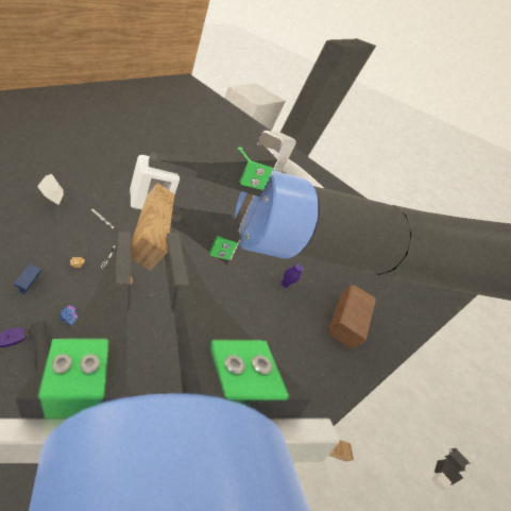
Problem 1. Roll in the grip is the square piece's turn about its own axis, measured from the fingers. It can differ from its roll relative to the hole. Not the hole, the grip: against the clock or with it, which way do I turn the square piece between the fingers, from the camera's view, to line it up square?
against
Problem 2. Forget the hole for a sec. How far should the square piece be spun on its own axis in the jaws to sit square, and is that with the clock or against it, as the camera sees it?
30 degrees against the clock
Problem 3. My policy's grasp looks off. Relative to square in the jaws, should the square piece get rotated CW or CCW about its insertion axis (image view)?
CCW
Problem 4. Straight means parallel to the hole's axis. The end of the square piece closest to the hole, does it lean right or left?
It leans right.
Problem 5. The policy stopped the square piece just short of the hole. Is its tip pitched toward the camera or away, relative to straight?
Its tip is pitched away from the camera.
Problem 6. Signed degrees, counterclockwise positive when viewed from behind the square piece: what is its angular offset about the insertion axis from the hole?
-19
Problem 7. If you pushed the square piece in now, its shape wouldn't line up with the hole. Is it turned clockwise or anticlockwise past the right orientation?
It's turned clockwise past it.
